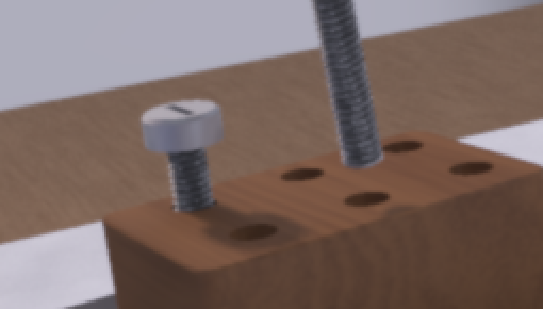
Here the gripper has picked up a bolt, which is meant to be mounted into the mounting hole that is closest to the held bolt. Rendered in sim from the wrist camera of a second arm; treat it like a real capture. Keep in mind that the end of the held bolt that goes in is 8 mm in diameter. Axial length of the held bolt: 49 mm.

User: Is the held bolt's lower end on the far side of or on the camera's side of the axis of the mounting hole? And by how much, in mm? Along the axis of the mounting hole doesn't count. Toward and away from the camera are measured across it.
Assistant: 0.3 mm to the far side

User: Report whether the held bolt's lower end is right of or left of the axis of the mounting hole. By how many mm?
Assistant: 0.1 mm right

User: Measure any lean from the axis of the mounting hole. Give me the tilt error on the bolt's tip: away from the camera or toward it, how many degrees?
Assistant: Away from the camera, 6°

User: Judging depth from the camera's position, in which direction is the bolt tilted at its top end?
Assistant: Toward the camera's position

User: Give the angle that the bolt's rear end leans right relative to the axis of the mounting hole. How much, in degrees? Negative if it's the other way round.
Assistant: -5

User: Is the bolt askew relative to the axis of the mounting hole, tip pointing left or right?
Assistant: right

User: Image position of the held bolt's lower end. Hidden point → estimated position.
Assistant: (363, 161)

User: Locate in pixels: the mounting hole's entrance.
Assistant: (366, 199)

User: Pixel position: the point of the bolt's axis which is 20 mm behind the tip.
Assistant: (343, 60)

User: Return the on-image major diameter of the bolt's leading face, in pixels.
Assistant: 40

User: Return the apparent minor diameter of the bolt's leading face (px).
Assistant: 15

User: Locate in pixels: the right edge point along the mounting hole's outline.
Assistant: (390, 196)

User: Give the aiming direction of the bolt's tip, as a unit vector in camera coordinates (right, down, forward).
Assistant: [0.18, 0.87, 0.45]

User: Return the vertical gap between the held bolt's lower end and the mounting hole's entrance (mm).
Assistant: 7.4

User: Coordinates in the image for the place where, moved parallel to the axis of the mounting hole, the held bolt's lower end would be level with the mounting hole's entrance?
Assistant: (367, 198)

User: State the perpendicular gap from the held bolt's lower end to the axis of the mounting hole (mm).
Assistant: 0.3
